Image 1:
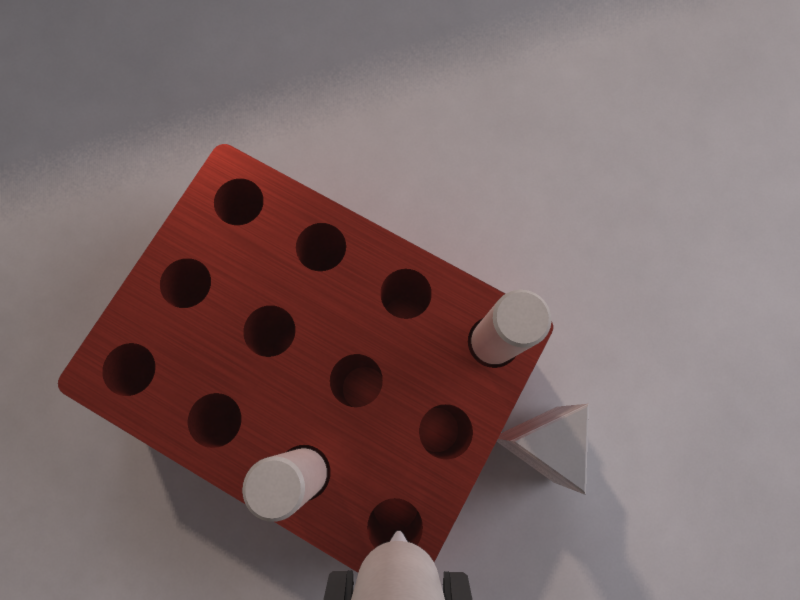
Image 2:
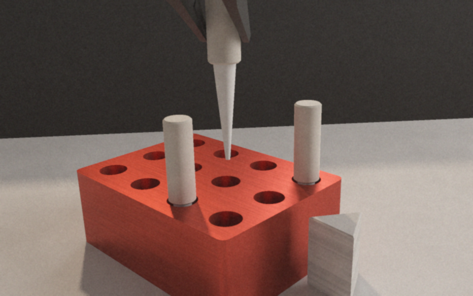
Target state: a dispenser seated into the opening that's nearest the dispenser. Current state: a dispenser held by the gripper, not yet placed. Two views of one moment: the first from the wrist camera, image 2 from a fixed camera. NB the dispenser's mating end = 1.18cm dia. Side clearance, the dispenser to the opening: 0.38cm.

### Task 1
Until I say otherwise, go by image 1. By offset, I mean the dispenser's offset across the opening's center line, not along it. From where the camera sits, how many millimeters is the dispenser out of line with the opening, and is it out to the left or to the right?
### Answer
1 mm, to the right
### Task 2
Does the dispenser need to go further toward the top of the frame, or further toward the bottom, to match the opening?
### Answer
Further toward the bottom
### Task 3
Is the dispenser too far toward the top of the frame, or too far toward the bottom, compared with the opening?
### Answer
Too far toward the top
